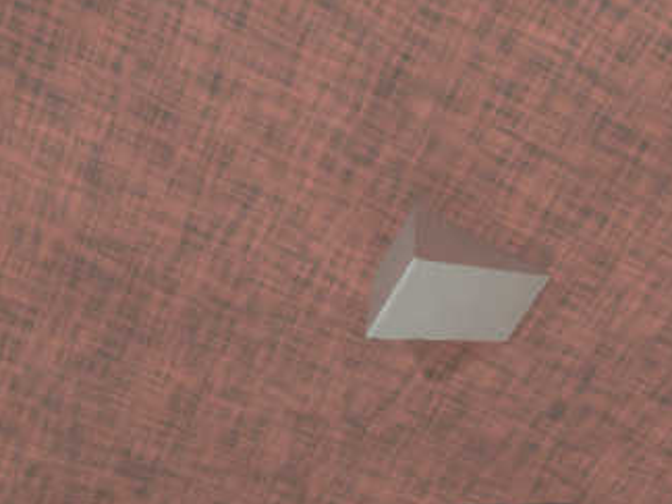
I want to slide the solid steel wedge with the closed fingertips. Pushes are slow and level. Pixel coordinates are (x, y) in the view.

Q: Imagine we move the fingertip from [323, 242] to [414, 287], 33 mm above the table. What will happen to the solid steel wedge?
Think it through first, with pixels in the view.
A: In the view, it goes mostly right.
The center of mass is at [443, 282]. Projected to the push's height, it's at [444, 303].
The push's line passes through the center of mass.
Pushing right, through the center of mass, slides it with almost no turn.
Answer: It slides along with almost no turn.
